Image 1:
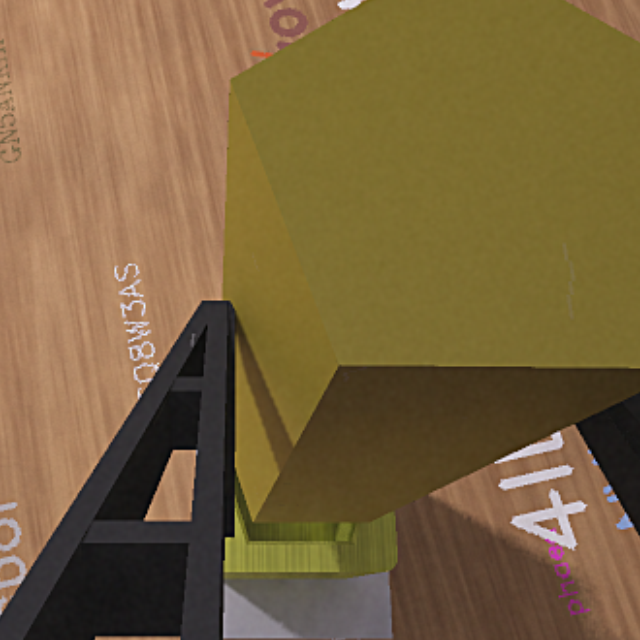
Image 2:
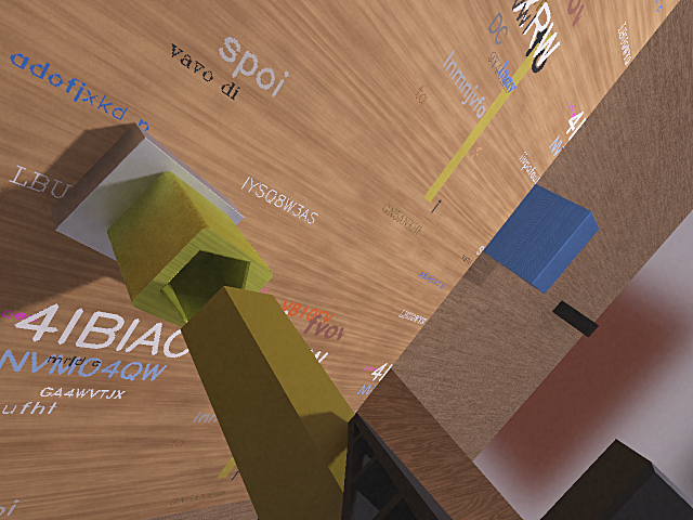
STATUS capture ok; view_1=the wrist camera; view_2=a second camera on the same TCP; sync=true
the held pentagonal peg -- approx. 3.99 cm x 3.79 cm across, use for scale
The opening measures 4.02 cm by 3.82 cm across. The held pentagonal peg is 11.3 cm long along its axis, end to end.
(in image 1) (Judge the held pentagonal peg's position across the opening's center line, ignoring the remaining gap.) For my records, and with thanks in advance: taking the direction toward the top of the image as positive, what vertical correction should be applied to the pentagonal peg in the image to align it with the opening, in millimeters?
-1.8 mm
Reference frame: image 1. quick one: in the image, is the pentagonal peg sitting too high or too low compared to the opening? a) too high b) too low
a
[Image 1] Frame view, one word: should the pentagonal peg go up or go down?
down
